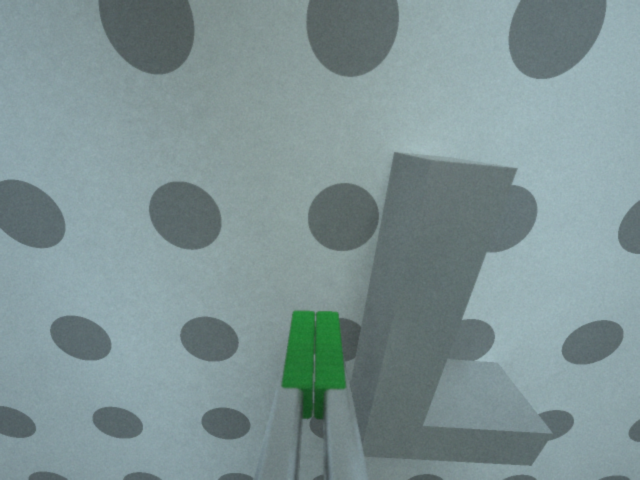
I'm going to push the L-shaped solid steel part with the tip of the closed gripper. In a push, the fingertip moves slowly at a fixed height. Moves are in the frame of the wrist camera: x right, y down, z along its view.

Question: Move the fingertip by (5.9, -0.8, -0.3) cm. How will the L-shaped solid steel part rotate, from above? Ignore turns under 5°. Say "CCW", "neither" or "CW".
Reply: CW

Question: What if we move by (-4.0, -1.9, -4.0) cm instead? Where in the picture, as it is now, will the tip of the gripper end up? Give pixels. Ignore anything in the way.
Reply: (77, 290)
